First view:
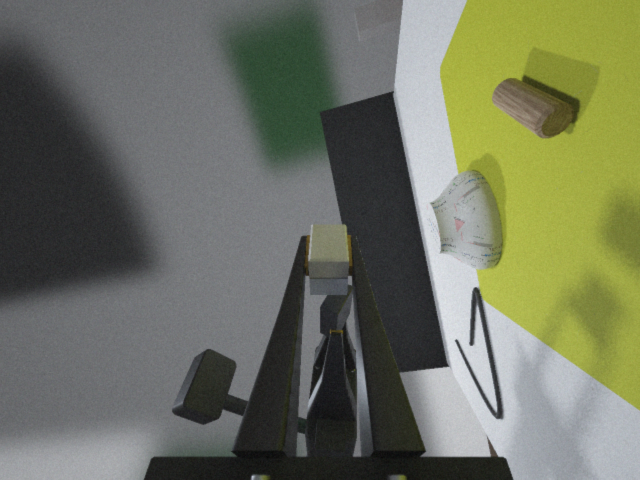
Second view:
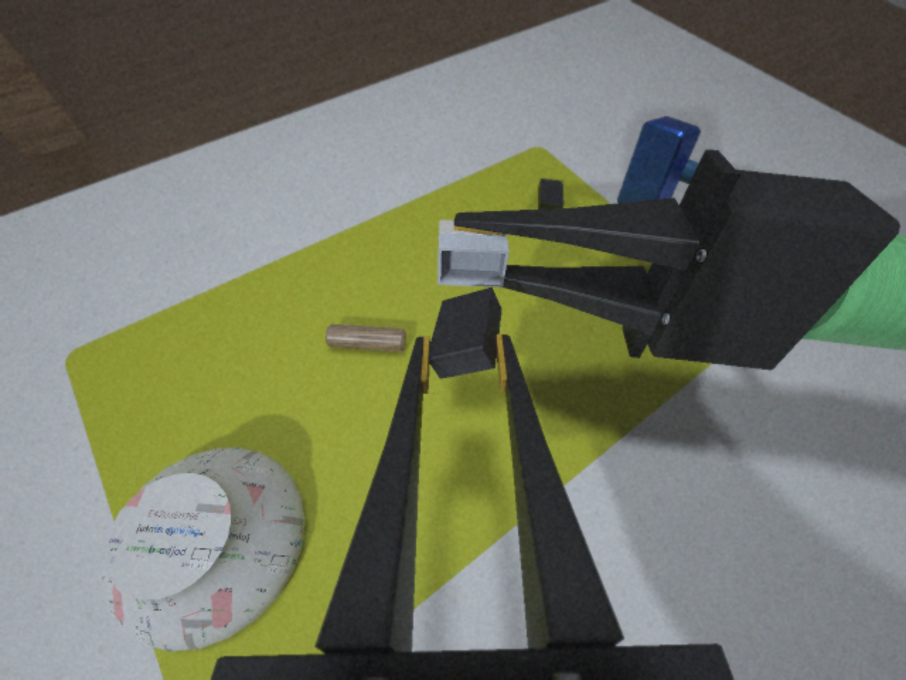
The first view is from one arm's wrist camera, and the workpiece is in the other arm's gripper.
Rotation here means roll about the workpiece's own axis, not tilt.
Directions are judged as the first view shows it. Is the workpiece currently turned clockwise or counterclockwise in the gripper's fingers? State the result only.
clockwise

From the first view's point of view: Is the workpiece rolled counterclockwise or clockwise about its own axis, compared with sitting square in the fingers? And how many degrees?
22.8° clockwise

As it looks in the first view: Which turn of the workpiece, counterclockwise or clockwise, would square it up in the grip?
counterclockwise

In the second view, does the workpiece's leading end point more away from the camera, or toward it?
away

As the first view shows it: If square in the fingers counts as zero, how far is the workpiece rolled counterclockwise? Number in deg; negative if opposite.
-22.8
